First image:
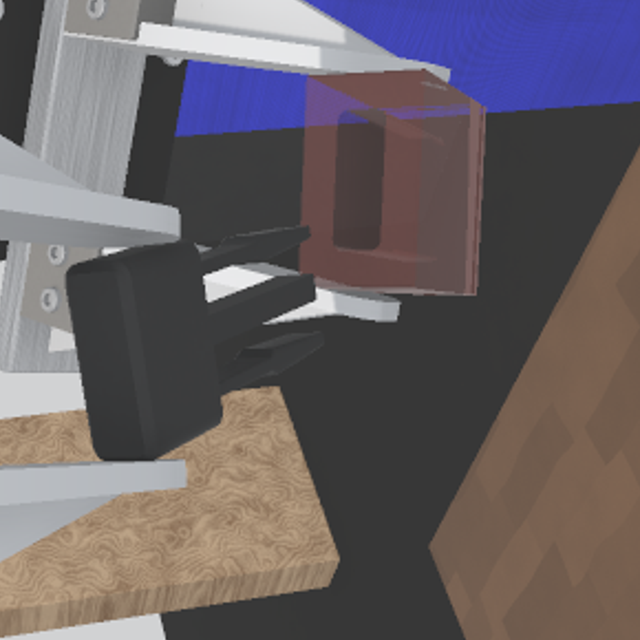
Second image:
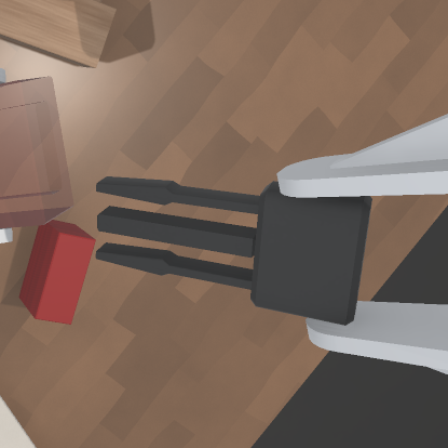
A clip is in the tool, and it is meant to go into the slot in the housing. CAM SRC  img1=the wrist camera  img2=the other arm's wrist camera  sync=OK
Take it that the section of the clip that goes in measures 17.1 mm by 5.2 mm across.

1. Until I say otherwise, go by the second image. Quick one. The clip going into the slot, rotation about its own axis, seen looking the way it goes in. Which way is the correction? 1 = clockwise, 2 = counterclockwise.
1
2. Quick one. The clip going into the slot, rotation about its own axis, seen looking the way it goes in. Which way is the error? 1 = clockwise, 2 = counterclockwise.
2
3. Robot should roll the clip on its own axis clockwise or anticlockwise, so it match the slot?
clockwise
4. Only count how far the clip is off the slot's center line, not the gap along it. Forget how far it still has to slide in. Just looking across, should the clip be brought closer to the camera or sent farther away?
farther away
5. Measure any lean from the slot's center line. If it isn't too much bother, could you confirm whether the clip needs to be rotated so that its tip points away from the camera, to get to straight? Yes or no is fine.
No
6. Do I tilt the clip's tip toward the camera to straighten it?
Yes.
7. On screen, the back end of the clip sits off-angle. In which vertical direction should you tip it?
Up
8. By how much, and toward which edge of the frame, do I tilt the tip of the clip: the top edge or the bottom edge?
13° toward the bottom edge
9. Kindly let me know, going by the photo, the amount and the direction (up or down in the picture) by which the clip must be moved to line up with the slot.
Up, 15 mm
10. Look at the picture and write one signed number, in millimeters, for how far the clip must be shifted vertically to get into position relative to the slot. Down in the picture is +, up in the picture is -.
-15 mm
